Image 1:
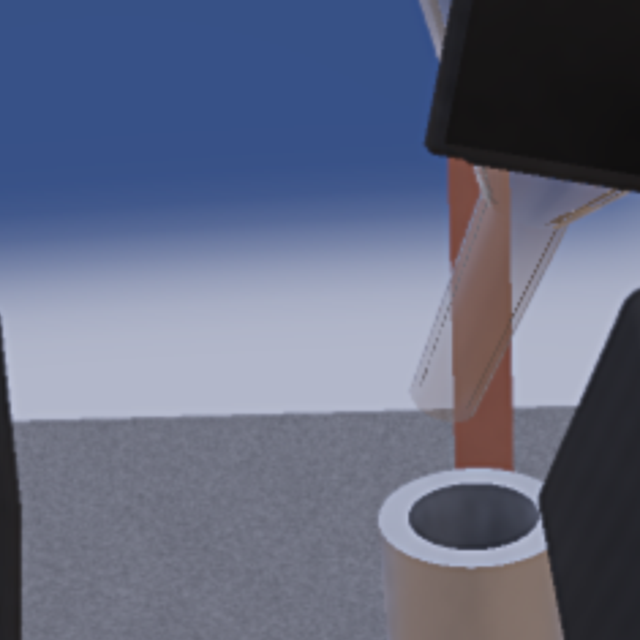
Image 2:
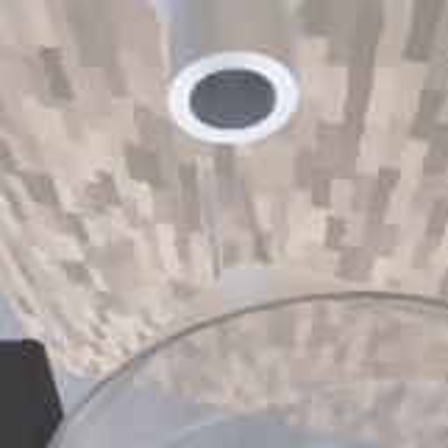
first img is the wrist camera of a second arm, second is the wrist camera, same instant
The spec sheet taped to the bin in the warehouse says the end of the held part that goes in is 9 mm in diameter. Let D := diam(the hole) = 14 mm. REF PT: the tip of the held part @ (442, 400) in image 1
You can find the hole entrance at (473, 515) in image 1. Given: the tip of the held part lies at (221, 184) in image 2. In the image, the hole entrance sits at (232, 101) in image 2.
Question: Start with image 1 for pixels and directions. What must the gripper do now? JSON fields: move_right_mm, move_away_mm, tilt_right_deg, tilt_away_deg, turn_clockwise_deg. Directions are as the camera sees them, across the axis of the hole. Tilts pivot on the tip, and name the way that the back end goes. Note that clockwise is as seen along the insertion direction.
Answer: {"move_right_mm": 2.8, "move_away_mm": -2.4, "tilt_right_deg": -21, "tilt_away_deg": 9, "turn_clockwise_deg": 0}
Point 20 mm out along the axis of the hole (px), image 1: (468, 350)
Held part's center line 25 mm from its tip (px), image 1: (527, 200)
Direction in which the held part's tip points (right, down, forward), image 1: [-0.20, 0.74, 0.65]
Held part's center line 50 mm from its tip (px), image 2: (282, 432)
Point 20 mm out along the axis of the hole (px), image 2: (237, 211)
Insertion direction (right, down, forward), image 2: [-0.02, -0.95, 0.31]
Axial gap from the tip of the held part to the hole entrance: 13.1 mm
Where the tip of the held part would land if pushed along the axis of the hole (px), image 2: (219, 114)
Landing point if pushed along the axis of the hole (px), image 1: (446, 505)
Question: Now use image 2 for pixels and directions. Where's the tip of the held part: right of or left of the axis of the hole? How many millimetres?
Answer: Left, 2.3 mm
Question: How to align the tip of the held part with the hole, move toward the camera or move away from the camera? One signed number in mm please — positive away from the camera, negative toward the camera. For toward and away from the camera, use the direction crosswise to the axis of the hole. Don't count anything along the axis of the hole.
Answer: -2.9
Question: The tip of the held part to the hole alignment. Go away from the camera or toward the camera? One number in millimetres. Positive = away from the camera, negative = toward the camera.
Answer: -2.9
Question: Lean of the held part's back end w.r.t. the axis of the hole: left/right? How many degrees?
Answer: Right, 7°
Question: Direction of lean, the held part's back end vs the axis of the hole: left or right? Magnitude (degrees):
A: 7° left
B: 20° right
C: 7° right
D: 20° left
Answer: C
